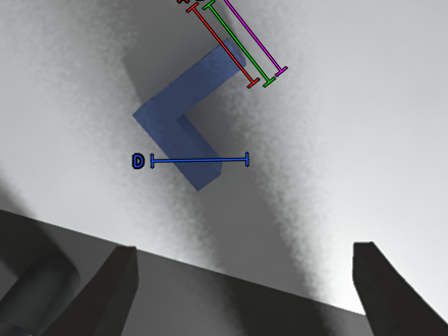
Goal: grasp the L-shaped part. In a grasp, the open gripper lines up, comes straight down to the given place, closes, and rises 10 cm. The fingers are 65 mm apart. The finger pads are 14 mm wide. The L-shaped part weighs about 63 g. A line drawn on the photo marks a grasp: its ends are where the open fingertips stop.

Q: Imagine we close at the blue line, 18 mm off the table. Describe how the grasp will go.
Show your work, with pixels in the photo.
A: Open fingertips: (152, 161) and (247, 159)
Way in: clear.
The fingers overlap it by 10 mm from their tips.
Width at the pads: 34 mm
Once gripped, the pads press on it head-on.
Weight: about 63 g
Center of mass: (190, 111), 33 mm horizontally from the middle of where it's gripped
The pads can hold that.
Answer: It's held firmly, and lifts cleanly.
